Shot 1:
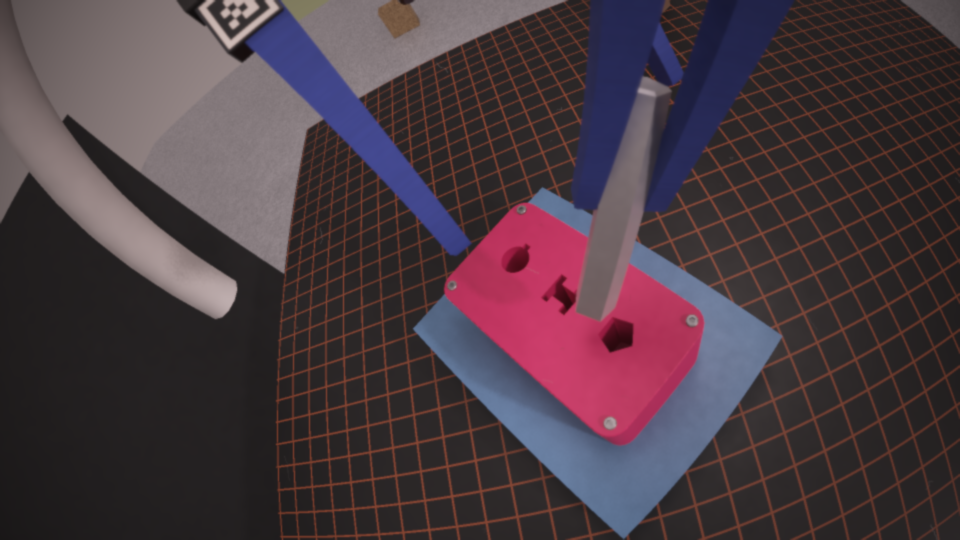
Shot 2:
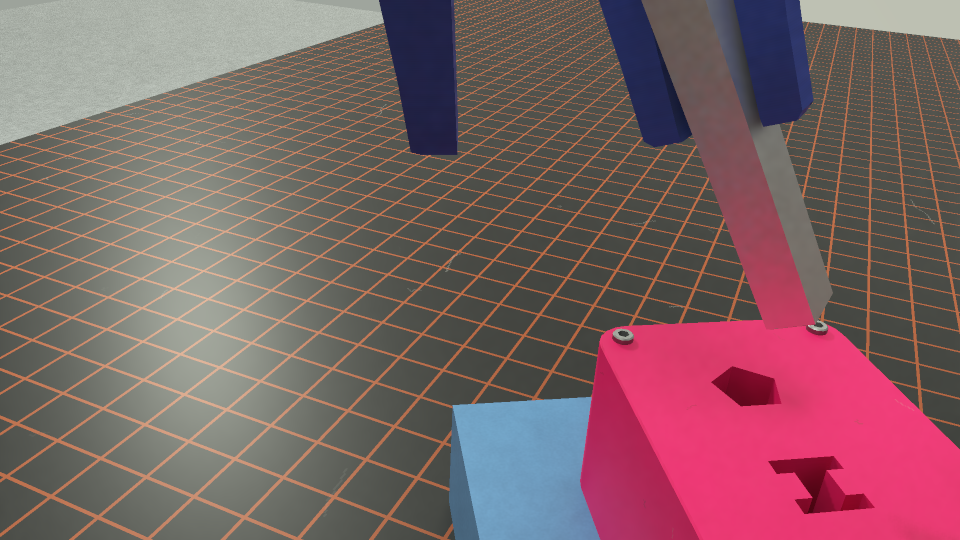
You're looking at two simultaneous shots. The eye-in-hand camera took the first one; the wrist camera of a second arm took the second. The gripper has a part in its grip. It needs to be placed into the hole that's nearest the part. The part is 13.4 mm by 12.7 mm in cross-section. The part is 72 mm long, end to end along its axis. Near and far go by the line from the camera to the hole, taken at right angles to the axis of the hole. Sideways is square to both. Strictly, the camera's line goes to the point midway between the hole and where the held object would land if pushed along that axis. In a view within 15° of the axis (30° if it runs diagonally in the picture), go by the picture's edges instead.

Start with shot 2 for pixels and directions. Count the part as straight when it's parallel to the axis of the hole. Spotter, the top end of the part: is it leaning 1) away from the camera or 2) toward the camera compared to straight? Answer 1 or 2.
2

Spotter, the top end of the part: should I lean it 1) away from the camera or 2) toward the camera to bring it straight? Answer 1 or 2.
1

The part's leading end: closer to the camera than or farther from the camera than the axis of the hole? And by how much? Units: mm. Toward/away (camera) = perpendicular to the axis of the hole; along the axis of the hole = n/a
closer, 3.8 mm

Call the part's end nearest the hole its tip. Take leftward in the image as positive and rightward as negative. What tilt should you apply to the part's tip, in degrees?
25°

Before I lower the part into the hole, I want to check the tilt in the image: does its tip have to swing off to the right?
No
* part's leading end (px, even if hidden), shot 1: (593,306)
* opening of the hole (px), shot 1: (617,334)
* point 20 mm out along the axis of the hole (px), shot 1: (610,314)
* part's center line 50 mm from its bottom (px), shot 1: (626,166)
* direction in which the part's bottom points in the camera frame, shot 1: [0.00, 0.74, 0.68]
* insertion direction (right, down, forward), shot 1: [0.40, 0.45, 0.80]
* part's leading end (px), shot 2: (794,309)
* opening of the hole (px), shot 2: (747,386)
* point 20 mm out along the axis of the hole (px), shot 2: (769,300)
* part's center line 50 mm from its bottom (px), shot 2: (707,62)
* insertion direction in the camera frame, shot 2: [-0.05, 0.88, 0.47]
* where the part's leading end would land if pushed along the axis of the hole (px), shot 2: (768,404)
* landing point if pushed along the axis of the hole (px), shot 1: (602,329)

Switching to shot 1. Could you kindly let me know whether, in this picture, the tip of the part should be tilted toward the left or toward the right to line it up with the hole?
The tip should be tilted toward the right.
